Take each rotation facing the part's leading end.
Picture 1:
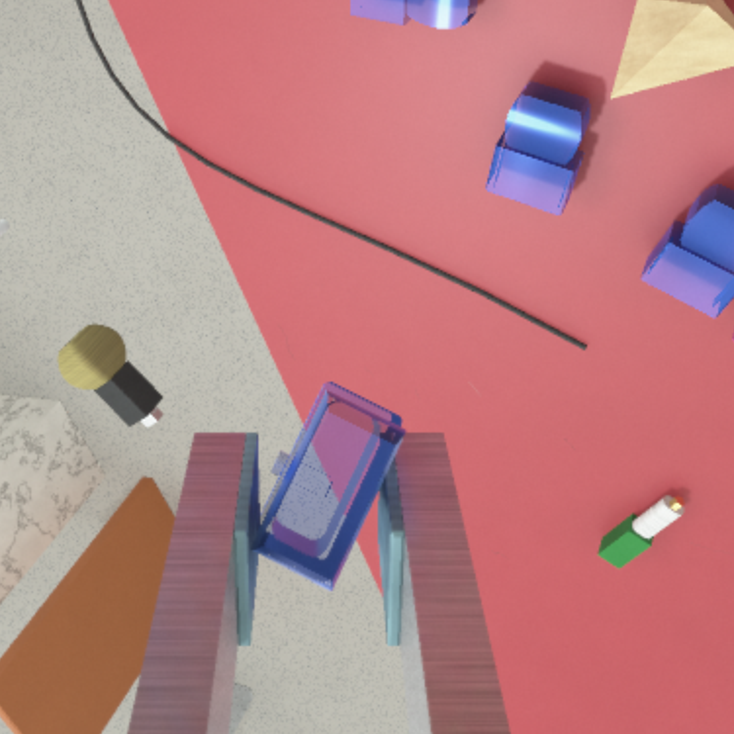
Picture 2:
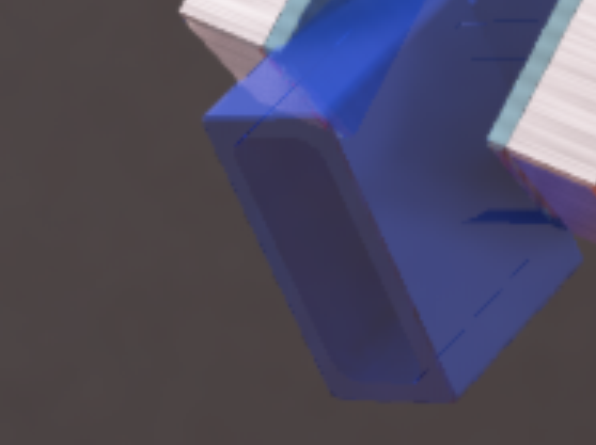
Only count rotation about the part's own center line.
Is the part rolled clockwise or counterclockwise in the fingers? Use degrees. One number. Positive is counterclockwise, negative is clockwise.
26
